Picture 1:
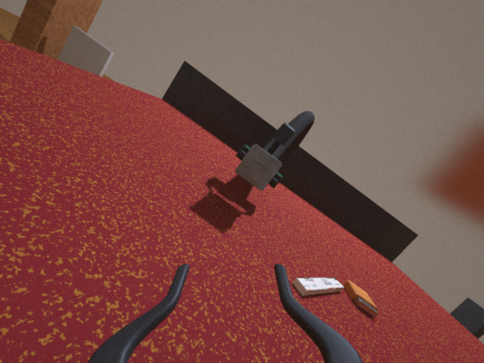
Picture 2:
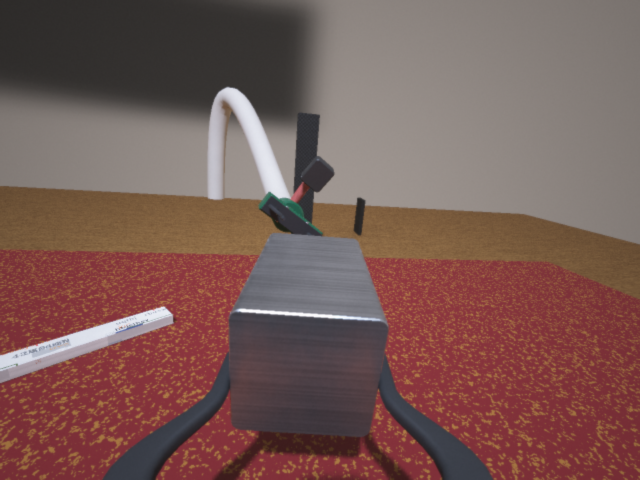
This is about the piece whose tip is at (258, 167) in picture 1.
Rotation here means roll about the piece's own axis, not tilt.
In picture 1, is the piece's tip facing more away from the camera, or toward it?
Toward
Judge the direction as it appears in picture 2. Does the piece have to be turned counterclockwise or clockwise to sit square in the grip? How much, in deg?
Counterclockwise, 5 deg
